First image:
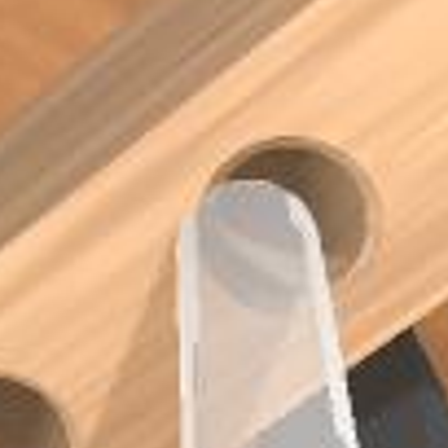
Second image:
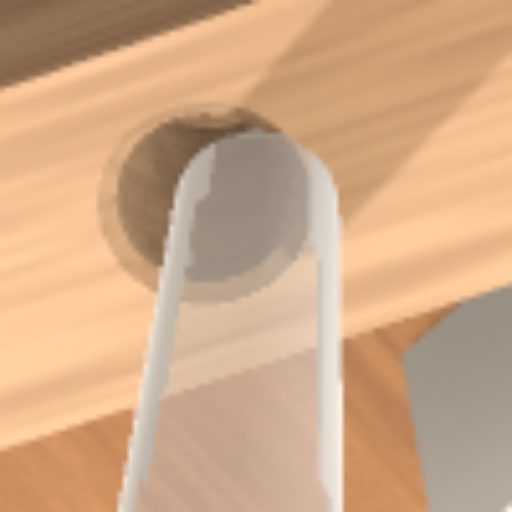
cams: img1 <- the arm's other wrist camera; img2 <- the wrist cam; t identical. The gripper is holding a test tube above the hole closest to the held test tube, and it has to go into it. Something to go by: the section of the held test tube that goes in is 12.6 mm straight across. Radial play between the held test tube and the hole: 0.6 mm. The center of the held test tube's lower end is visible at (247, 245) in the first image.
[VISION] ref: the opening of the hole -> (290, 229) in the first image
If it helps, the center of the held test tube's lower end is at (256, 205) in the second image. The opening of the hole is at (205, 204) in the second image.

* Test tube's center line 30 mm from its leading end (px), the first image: (263, 393)
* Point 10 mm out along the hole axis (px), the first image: (292, 274)
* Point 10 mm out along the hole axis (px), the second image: (204, 251)
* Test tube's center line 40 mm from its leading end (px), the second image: (238, 429)
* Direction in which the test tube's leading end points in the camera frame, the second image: [0.05, -0.32, 0.95]
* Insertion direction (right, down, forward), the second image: [0.01, -0.32, 0.95]
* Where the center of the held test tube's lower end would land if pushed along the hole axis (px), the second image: (256, 203)
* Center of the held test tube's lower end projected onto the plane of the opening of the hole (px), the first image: (247, 243)
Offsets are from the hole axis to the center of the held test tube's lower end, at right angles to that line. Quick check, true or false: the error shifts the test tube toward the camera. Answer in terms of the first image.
False
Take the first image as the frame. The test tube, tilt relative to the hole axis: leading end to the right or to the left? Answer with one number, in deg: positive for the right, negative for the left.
-2
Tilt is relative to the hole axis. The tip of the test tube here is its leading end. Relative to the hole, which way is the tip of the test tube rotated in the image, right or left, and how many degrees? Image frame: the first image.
Left, 2 degrees
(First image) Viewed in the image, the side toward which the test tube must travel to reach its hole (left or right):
Right
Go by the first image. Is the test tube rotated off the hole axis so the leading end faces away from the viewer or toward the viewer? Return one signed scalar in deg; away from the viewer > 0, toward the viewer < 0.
+1
